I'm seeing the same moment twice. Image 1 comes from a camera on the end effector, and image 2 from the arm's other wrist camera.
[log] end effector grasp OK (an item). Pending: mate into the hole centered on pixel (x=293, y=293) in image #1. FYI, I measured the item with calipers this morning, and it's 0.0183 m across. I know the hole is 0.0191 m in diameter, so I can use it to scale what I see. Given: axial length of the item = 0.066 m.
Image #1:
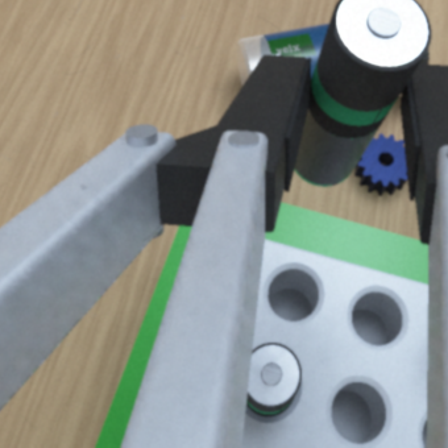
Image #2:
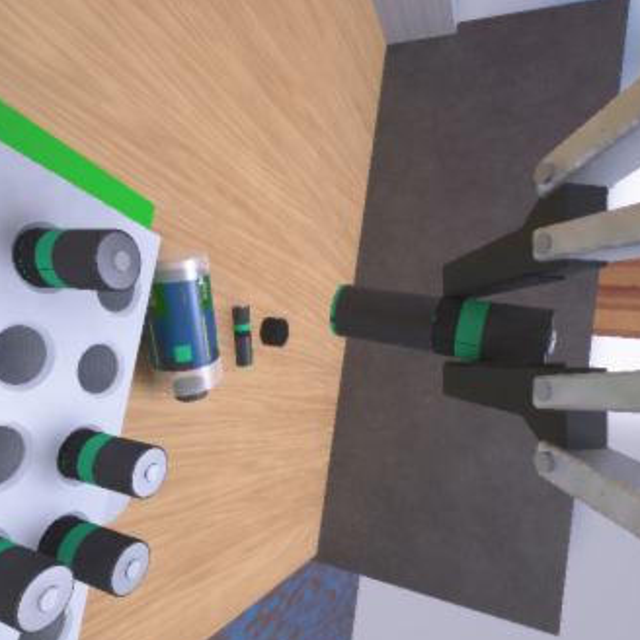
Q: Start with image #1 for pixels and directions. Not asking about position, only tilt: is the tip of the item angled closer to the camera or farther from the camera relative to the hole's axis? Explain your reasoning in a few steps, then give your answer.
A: Tip at (322, 154)
50 mm back along its center line: (363, 65)
If it were straight, that would be at (346, 50)
The difference has a component of 9.7 px closer to the camera
At about 4.14 px/mm, that's 9.7 / 4.14 = 2.3 mm
Its back end leans asin(2.3 / 50) = 3° that way, so its tip points farther from the camera
=> farther

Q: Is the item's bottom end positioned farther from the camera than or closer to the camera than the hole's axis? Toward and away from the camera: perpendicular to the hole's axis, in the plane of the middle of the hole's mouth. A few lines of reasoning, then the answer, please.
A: Image #1: tip at (322, 154), hole at (293, 293)
Image #2: tip at (340, 310), hole at (119, 287)
Let g be the gap along the axis, d the offset away from image #1's camera, and s the offset to the right in image #1
s ≈ -1.3 mm
In image #1 it looks 36.2 mm out along the axis: 0.22 g + 0.97 d + 0.01 s = 36.2
In image #2 it looks 71.1 mm out along the axis: 0.7 g + 0.7 d - 0.15 s = 71.1
Solving: g = 82.7 mm, d = 18.6 mm
=> farther

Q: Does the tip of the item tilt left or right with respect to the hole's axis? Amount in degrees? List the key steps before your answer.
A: Tip at (322, 154)
50 mm back along its center line: (363, 65)
If it were straight, that would be at (346, 50)
The difference has a component of 20.6 px right
At about 5.01 px/mm, that's 20.6 / 5.01 = 4.1 mm
Its back end leans asin(4.1 / 50) = 5° that way, so its tip points left
=> left, 5°
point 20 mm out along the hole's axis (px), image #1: (297, 279)
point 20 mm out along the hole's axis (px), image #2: (160, 290)
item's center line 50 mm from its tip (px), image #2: (493, 333)
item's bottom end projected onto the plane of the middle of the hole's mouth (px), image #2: (152, 296)
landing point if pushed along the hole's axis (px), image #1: (301, 246)

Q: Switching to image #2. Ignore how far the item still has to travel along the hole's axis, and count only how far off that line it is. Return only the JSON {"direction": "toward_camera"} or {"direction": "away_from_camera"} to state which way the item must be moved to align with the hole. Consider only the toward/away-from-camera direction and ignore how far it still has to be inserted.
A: {"direction": "toward_camera"}
